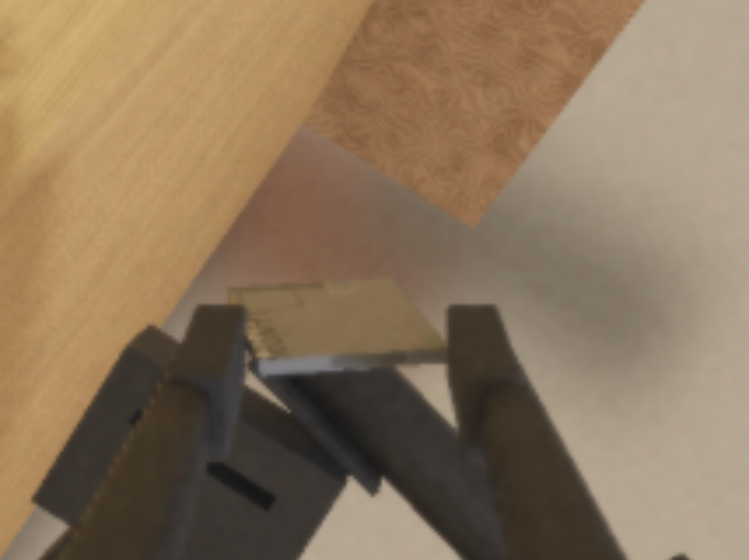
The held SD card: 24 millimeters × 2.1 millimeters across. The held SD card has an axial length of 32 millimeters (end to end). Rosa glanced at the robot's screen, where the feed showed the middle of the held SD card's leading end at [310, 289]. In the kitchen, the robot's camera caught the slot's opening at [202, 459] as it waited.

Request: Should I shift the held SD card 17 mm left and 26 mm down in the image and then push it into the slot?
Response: Not yet. Swing the held SD card's rear end 16.1° left and 6.2° up in the image, pivoting on its leading end. Twist it 32.2° clockwise, as seen from its rear end. Then make that move, and guide it straight in.
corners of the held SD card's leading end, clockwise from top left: [227, 286], [391, 277], [391, 291], [227, 301]
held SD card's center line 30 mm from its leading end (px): [352, 356]
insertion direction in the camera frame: [0.08, -0.06, 1.00]
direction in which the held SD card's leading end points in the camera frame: [-0.20, -0.16, 0.97]
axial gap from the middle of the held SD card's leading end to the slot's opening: 3 mm
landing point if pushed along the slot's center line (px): [313, 285]
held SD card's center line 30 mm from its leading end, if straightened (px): [284, 331]
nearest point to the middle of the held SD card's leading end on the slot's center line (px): [198, 466]
